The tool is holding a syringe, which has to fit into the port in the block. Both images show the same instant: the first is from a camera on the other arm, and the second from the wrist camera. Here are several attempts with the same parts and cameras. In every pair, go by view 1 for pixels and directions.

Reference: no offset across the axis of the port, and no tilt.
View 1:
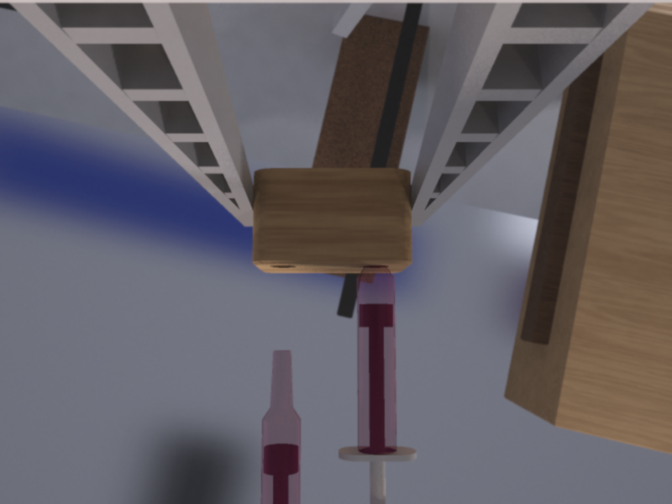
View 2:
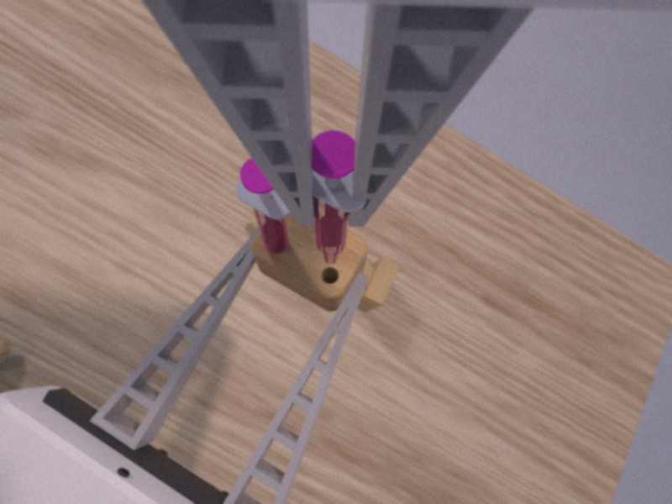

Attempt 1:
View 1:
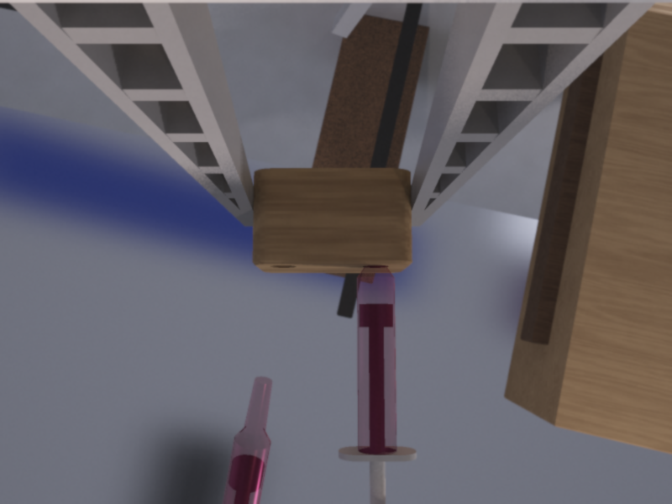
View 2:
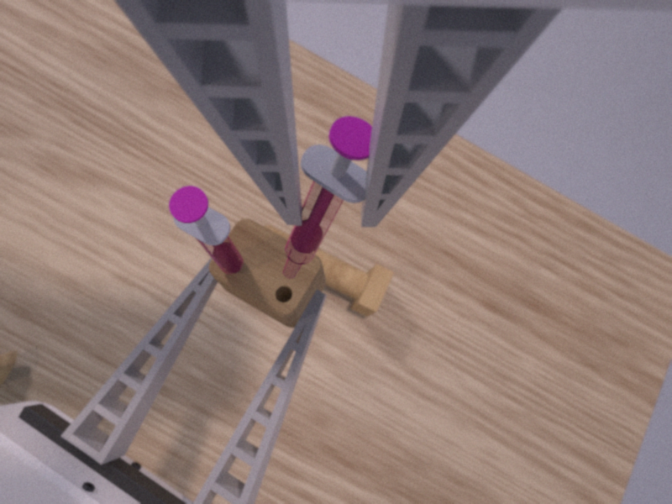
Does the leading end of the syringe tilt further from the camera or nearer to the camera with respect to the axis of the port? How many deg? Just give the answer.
18.0° nearer
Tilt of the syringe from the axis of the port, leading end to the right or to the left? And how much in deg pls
9.2° right
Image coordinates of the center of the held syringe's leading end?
(263, 380)
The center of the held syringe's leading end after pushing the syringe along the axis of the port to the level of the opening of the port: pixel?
(265, 267)

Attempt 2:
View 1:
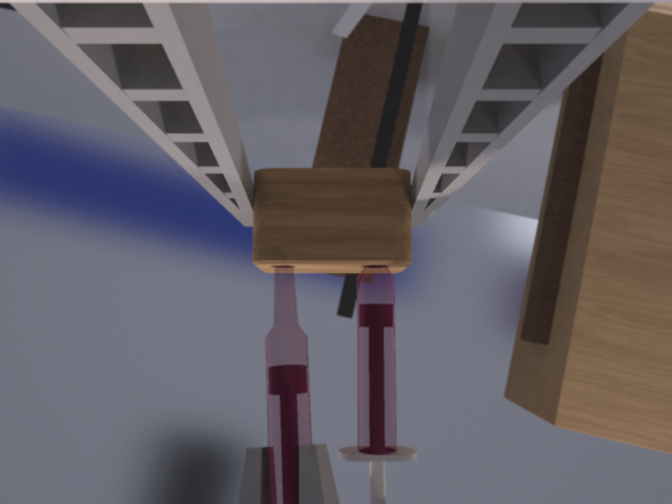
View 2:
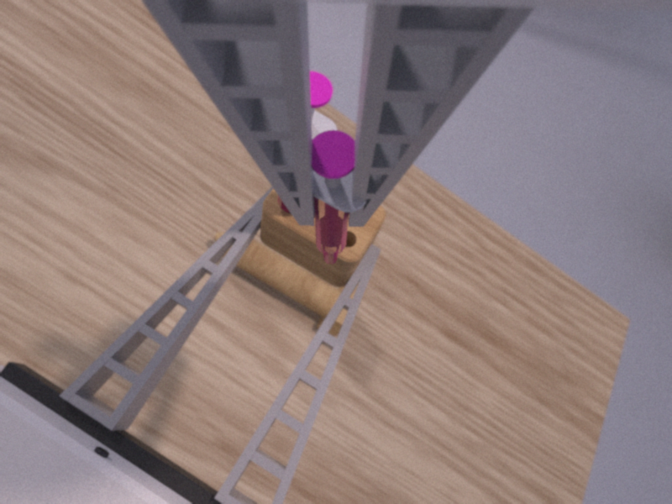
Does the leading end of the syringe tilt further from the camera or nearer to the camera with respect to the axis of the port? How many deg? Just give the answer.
10.8° further
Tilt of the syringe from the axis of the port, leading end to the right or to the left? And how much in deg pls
2.4° left
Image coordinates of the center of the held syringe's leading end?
(283, 267)
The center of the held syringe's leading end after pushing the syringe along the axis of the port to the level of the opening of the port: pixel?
(284, 262)

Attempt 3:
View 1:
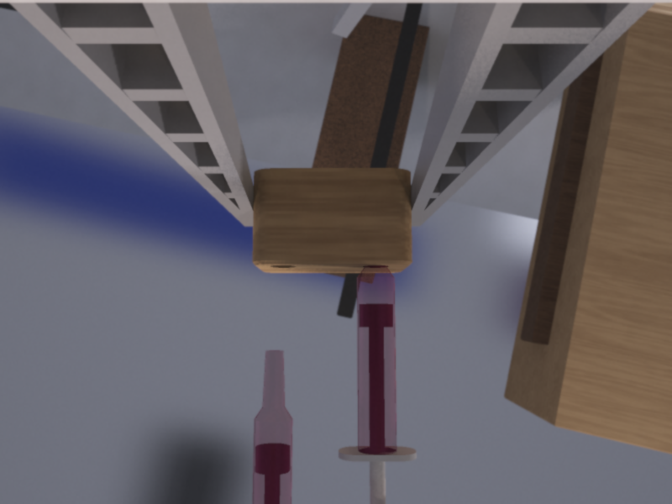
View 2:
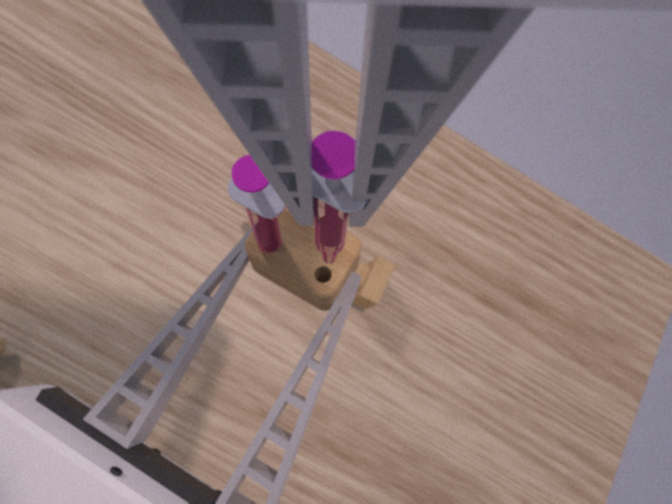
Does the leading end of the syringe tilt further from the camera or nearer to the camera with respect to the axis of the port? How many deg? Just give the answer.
0.1° nearer
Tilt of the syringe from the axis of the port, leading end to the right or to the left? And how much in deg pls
0.3° right
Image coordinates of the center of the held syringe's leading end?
(274, 350)
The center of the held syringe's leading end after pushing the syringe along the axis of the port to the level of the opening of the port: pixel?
(275, 266)

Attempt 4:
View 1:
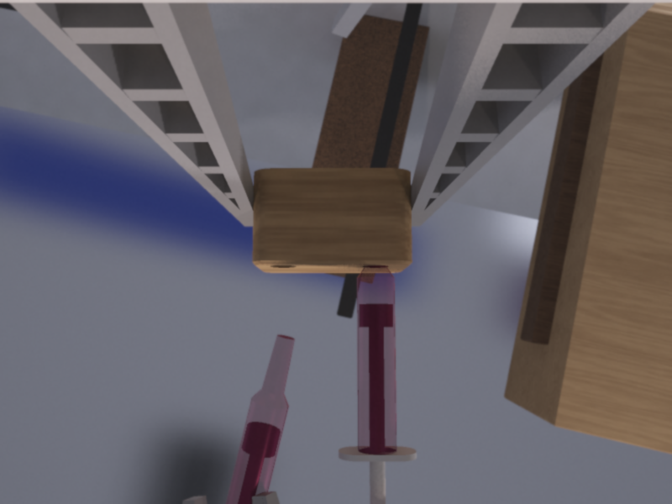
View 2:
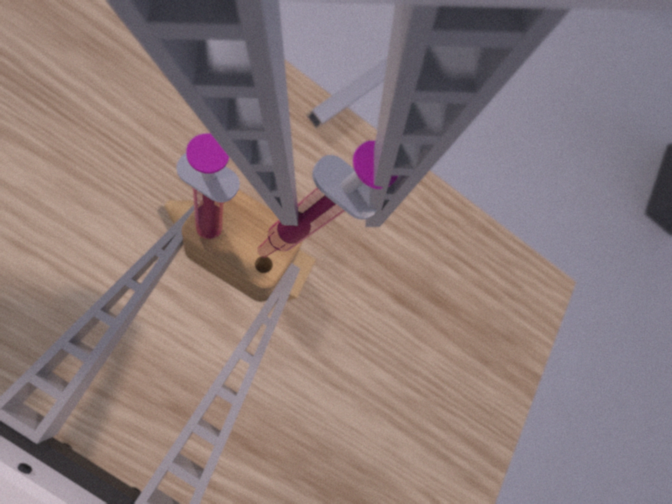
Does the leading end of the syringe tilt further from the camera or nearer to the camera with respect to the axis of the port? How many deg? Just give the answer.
8.3° nearer
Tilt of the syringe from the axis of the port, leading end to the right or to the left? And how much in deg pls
13.0° right
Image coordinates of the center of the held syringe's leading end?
(286, 337)
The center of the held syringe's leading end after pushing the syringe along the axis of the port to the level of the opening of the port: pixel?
(286, 266)

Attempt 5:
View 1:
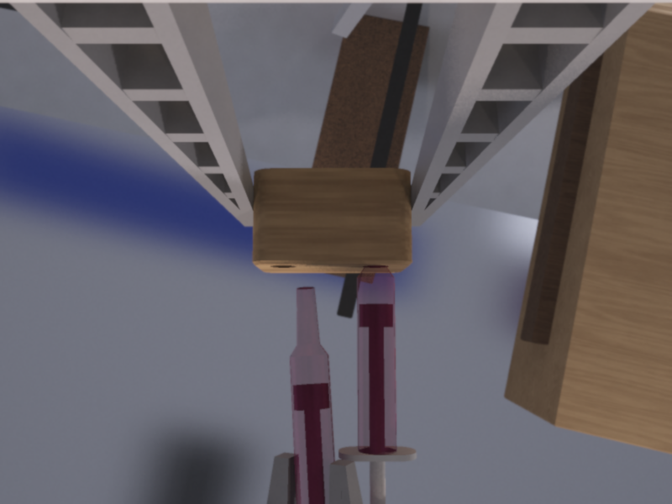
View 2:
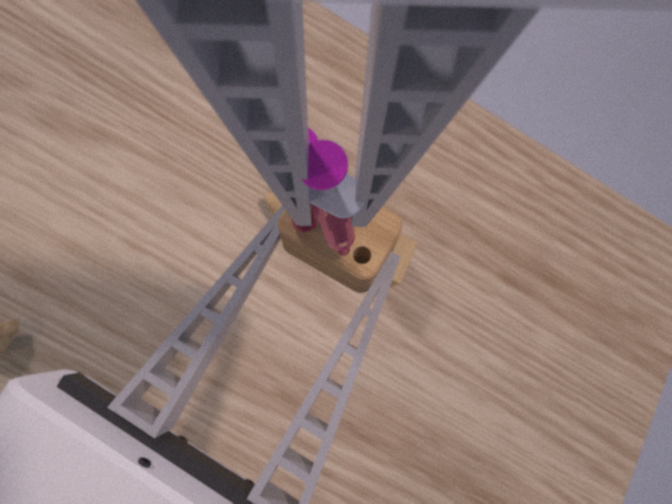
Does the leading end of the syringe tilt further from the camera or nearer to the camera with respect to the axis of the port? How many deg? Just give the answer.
4.5° further
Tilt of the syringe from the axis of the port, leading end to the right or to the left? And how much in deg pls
3.2° left
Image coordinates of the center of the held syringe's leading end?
(305, 288)
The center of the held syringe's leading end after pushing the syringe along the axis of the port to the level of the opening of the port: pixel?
(305, 265)
